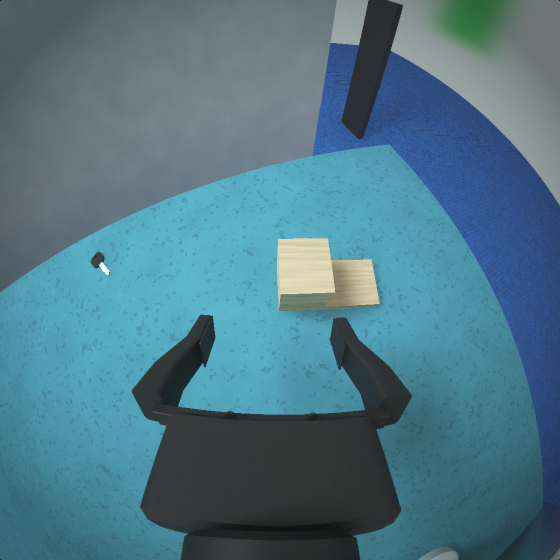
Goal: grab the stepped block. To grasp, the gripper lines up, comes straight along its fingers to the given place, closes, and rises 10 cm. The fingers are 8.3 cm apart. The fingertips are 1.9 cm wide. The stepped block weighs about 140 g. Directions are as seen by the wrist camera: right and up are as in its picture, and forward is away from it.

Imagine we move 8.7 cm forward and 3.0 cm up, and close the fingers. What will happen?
A finger hits the stepped block on the way in.

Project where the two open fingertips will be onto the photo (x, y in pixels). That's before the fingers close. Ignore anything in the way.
[235, 282] and [314, 284]

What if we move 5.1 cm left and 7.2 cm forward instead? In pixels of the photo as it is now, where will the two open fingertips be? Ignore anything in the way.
[185, 312] and [265, 315]

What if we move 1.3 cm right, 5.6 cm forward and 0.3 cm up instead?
[244, 312] and [333, 313]

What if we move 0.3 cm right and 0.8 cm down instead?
[218, 338] and [334, 340]

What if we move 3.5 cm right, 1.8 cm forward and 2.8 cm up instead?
[264, 287] and [368, 288]
